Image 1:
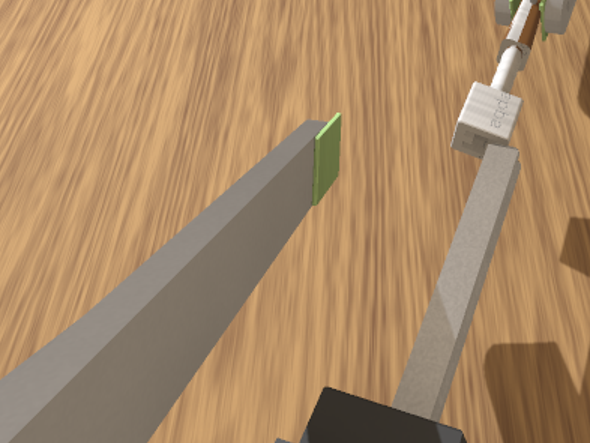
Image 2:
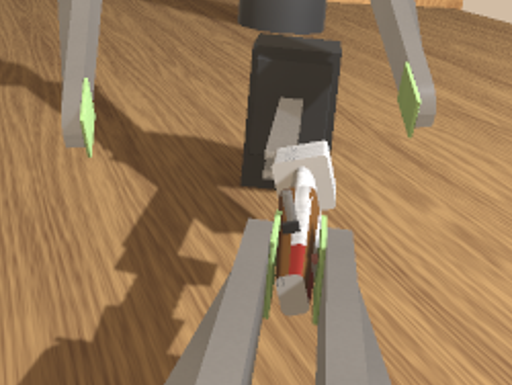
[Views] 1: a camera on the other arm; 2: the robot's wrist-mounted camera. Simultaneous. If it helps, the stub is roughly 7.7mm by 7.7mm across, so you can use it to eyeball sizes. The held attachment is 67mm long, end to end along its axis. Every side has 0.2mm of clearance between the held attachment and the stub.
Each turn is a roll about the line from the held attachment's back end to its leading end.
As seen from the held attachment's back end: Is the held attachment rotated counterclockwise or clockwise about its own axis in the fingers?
Counterclockwise
